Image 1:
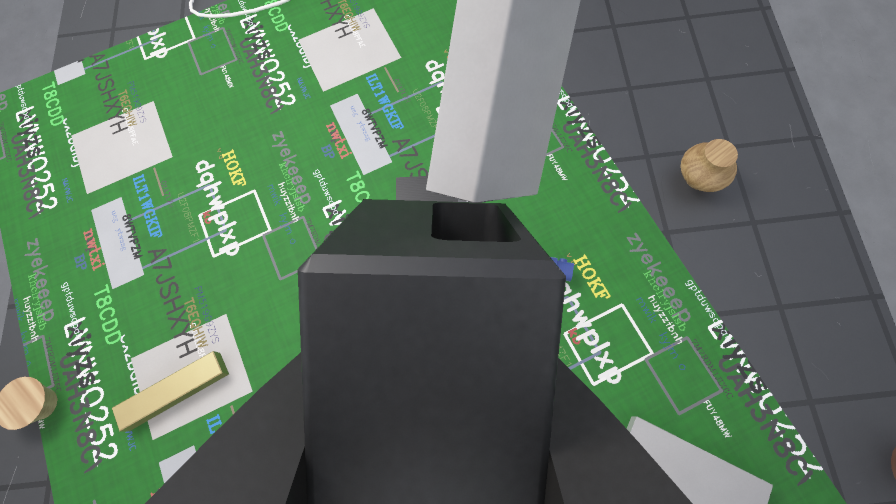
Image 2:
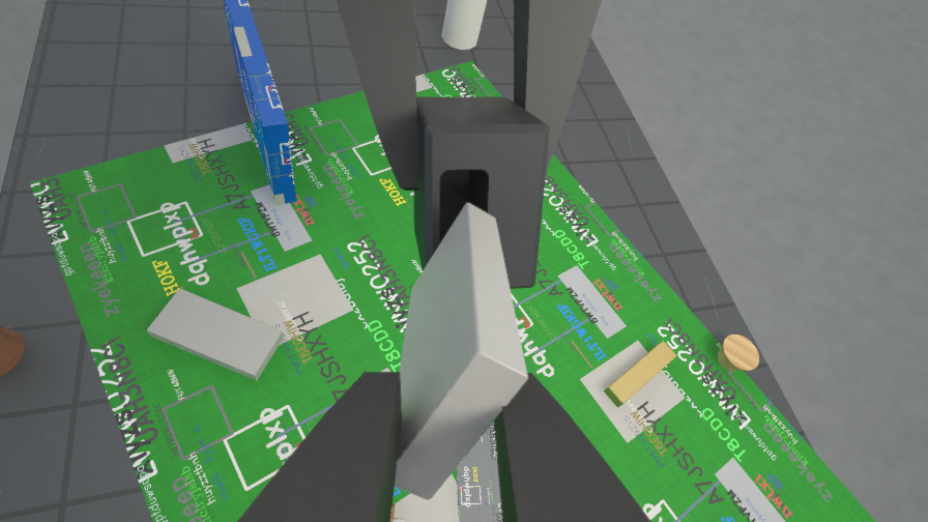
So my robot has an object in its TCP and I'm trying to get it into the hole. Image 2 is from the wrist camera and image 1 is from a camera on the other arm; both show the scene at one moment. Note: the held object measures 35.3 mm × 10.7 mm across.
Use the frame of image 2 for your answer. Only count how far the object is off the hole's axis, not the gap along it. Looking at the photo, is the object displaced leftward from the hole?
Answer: Yes

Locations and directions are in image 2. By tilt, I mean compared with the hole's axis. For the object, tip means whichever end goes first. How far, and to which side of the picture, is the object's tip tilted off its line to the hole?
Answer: 7° to the right

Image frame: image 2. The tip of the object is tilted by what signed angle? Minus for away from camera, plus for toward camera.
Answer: -3°

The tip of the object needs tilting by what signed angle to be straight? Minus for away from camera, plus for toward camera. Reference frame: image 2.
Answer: +3°

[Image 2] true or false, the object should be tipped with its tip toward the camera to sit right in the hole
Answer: true

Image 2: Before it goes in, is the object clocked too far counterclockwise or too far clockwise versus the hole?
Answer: clockwise

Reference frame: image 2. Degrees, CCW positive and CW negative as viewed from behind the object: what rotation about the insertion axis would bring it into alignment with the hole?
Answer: 30°

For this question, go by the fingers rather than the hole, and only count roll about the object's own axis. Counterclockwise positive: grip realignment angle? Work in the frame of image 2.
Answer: +30°

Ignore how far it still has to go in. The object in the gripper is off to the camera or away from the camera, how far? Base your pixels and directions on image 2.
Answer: Away from the camera, 4.9 mm.
